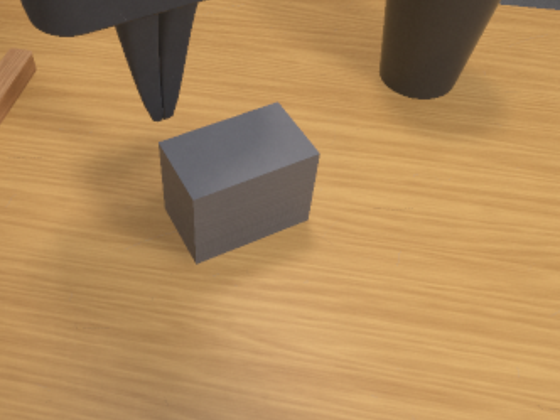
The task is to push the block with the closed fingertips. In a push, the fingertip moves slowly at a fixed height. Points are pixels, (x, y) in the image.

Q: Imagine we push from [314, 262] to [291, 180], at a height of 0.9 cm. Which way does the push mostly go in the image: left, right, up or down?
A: up

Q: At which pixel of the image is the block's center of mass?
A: [237, 183]

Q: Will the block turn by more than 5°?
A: Yes
